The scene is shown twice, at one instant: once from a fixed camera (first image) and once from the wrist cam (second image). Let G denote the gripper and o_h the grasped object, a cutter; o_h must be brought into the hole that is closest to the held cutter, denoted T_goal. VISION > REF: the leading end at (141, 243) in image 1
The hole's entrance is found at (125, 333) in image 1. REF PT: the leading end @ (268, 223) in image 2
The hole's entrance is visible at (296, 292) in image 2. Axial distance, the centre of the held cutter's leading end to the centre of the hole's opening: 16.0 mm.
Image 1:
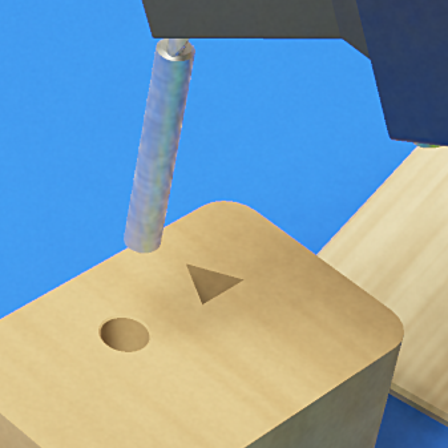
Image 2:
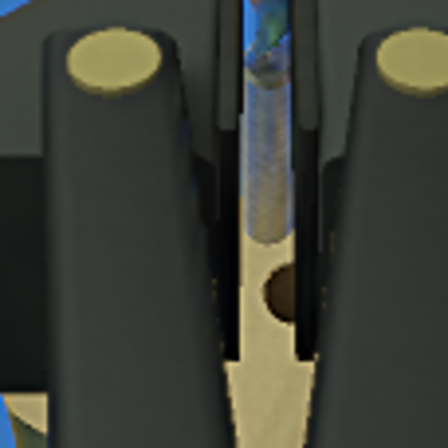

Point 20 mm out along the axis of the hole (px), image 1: (149, 198)
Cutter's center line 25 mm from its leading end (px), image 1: (173, 63)
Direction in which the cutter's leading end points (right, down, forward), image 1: [-0.16, 0.81, 0.57]
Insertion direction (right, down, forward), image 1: [-0.17, 0.81, 0.56]
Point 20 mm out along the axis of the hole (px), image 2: (303, 195)
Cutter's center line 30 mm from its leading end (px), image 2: (269, 41)
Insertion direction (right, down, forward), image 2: [-0.01, 0.61, 0.79]
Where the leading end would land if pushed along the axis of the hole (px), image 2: (265, 299)
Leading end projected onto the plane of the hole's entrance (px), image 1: (122, 350)
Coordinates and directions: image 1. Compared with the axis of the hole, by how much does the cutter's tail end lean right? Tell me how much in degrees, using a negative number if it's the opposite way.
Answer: 0
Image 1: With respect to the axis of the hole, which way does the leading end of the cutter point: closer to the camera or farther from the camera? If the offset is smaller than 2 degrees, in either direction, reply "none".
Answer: none
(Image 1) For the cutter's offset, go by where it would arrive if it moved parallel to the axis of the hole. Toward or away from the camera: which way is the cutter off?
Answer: Toward the camera
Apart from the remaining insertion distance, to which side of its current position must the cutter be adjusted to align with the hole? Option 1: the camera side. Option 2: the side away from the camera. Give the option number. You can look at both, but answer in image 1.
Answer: 2
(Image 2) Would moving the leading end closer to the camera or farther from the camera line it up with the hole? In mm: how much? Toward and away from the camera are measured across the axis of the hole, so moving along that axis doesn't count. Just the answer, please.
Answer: Farther, 1 mm
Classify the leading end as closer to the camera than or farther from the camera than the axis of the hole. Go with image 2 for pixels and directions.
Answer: Closer
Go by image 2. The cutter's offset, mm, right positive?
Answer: -3 mm
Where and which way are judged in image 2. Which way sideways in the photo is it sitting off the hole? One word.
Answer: left
